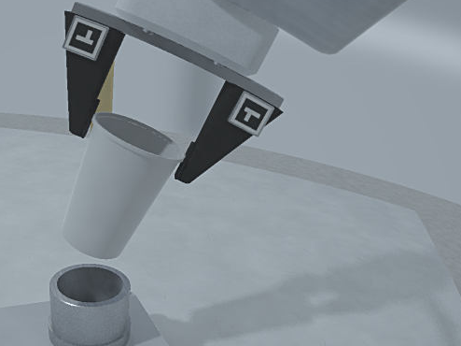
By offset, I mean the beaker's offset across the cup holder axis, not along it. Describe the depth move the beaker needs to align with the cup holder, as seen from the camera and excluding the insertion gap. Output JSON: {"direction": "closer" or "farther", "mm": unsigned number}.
{"direction": "closer", "mm": 2.0}
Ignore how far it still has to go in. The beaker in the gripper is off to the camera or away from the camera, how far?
Away from the camera, 2.0 mm.
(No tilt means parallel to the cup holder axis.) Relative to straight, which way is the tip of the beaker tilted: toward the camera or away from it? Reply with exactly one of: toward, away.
away
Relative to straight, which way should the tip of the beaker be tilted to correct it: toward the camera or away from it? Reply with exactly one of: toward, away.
toward
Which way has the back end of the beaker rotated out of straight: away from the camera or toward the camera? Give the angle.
Toward the camera, 6°
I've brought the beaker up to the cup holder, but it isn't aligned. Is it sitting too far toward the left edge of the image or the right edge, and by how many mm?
The right edge, 1.0 mm
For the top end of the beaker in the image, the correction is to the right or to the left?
left
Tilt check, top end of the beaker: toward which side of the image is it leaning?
Right
